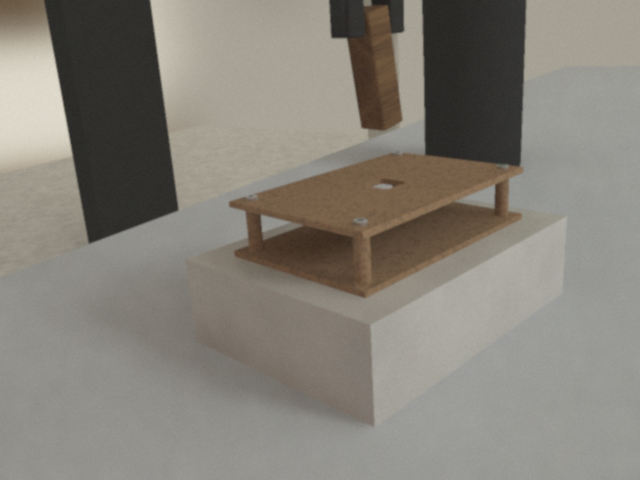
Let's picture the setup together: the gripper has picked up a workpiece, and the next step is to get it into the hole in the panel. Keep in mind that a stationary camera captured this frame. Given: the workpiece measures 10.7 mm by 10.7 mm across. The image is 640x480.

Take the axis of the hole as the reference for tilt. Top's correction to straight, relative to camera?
9° away from the camera.
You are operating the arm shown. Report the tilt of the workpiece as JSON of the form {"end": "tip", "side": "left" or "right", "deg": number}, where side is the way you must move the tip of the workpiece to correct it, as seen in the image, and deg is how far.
{"end": "tip", "side": "left", "deg": 6}
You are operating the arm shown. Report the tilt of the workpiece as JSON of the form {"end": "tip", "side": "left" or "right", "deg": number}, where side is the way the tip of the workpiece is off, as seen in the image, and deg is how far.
{"end": "tip", "side": "right", "deg": 6}
